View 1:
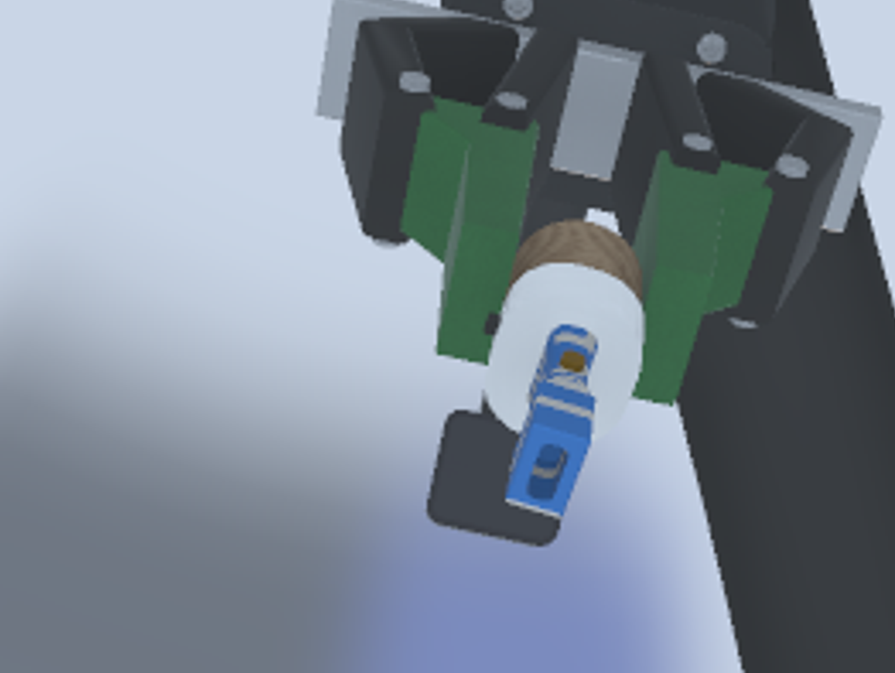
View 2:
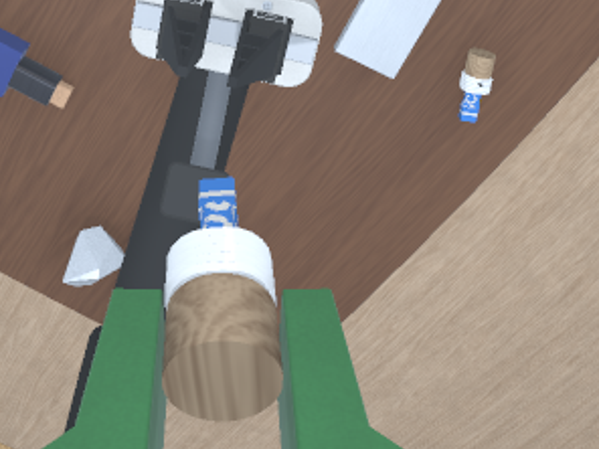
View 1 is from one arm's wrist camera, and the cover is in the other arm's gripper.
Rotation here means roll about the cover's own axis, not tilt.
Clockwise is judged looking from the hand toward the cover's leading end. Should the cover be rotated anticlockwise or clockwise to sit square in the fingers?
Clockwise
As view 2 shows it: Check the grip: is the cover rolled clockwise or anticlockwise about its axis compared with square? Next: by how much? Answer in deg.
Anticlockwise, 4.7°
